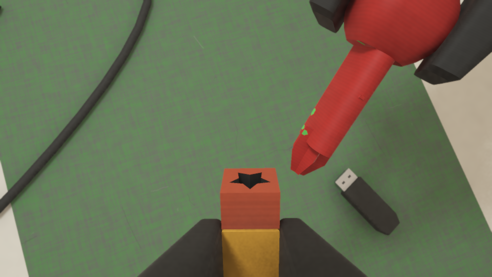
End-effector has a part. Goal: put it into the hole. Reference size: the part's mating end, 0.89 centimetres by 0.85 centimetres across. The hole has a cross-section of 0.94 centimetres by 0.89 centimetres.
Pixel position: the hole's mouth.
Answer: (249, 179)
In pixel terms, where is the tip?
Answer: (296, 171)
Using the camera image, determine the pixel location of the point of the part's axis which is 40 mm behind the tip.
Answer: (400, 9)
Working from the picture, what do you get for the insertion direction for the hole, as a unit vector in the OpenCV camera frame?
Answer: [0.01, 0.95, 0.30]
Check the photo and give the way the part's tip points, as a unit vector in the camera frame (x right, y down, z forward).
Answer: [-0.48, 0.84, 0.26]
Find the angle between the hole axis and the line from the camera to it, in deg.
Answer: 65 degrees
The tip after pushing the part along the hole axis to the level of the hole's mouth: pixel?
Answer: (296, 175)
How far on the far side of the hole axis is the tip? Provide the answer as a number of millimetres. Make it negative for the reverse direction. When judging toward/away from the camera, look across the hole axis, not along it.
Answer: 2.7
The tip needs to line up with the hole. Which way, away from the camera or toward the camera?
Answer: toward
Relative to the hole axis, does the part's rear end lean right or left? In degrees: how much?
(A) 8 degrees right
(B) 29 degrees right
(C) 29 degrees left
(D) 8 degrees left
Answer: B
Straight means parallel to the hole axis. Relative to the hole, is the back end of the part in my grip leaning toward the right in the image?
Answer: Yes
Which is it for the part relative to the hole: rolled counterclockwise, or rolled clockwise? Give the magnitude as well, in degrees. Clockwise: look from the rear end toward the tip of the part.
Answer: counterclockwise, 6 degrees
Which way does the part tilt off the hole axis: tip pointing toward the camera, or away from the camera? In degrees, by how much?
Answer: toward, 3 degrees
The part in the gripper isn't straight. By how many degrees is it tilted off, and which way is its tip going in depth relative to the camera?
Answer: 3°, tip toward the camera
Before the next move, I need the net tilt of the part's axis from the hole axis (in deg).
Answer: 29 degrees
